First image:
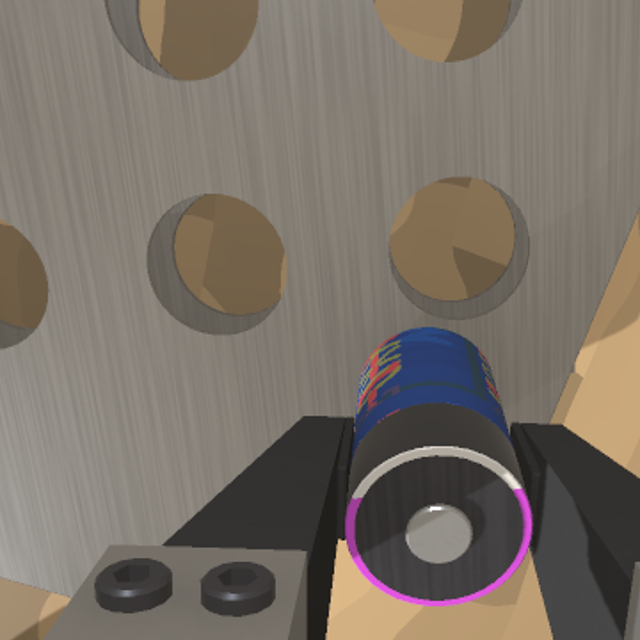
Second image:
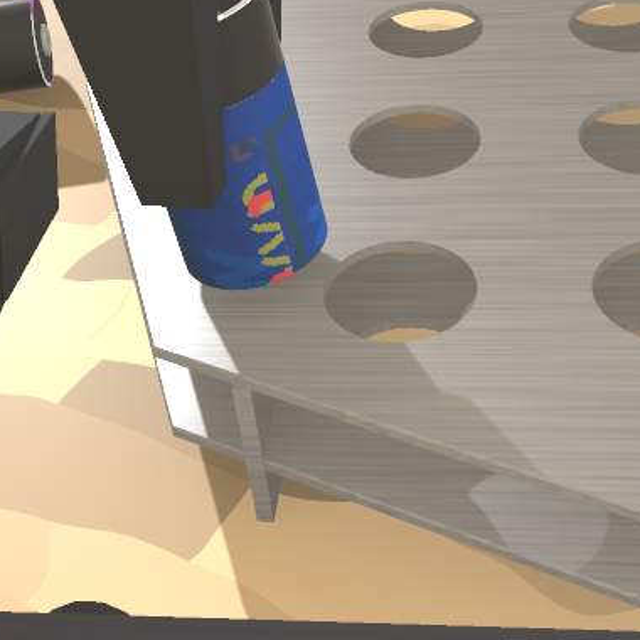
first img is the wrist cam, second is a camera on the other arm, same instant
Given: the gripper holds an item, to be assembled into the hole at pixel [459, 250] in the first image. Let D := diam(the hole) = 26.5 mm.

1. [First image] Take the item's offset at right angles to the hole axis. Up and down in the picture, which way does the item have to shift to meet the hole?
Up
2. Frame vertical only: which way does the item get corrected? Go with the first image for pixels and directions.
Toward the top
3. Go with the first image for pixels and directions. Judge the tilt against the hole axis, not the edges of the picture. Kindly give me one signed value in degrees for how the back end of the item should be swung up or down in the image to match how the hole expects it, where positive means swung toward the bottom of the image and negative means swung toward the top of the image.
-6°
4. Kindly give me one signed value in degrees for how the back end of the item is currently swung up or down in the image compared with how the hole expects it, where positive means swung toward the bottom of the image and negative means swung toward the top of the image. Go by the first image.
+6°
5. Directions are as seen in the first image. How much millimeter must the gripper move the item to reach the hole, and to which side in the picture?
6 mm to the right
